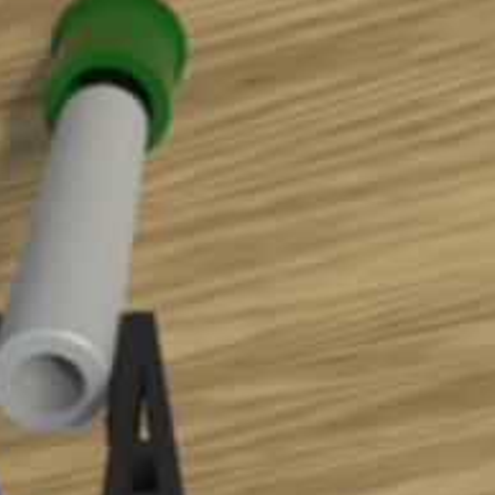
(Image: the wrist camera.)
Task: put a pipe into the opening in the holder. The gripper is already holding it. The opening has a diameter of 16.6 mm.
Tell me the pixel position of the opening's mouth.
(106, 108)
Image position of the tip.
(103, 125)
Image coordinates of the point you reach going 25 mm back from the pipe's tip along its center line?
(85, 208)
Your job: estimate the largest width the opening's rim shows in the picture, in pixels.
94
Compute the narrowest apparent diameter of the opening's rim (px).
83
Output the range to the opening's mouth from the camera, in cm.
20.3 cm
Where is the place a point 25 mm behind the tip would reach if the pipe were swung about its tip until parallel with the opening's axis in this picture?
(85, 208)
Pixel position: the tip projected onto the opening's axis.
(102, 128)
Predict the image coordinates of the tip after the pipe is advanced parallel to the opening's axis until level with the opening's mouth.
(107, 105)
